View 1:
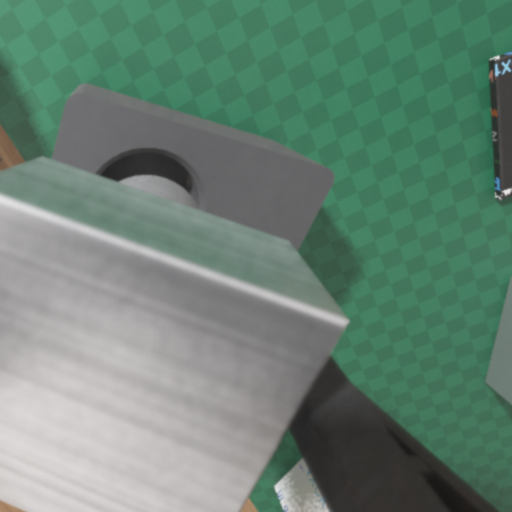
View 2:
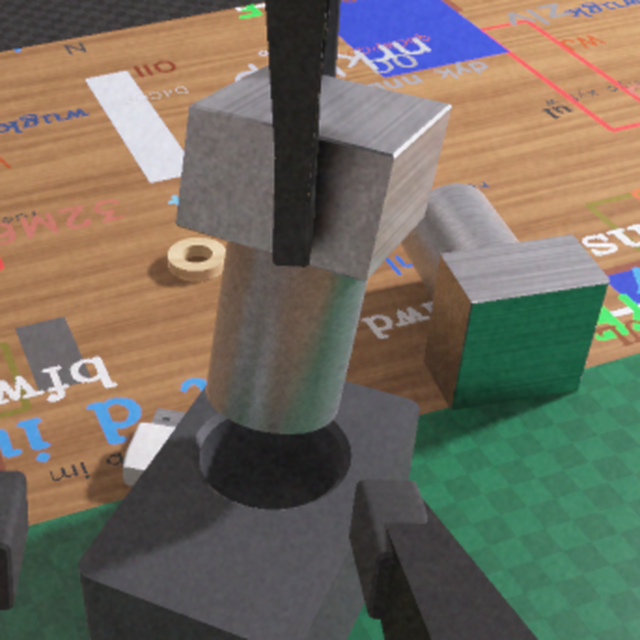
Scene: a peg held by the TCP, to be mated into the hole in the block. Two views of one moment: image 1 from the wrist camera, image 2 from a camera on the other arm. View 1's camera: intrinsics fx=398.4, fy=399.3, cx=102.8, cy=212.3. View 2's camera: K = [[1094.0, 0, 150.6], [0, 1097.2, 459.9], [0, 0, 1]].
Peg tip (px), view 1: (146, 230)
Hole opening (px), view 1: (144, 208)
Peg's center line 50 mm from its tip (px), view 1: (116, 326)
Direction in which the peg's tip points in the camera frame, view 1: [0.20, -0.25, 0.95]
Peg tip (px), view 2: (271, 396)
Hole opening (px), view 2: (271, 451)
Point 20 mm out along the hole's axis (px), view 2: (273, 388)
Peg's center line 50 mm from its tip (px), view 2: (310, 188)
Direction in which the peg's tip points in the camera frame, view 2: [-0.10, 0.82, 0.57]
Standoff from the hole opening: 16.5 mm
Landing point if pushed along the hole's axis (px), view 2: (270, 448)
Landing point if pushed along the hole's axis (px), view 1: (141, 209)

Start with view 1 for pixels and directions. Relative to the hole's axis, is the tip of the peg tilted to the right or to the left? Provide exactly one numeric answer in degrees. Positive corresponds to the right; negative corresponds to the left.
+9

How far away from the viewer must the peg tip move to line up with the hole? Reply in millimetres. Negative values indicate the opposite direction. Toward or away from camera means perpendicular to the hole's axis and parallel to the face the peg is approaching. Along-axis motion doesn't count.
0.0

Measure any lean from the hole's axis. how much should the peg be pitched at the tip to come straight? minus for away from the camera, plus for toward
+9°

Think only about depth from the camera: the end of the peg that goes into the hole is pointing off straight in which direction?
Away from the camera
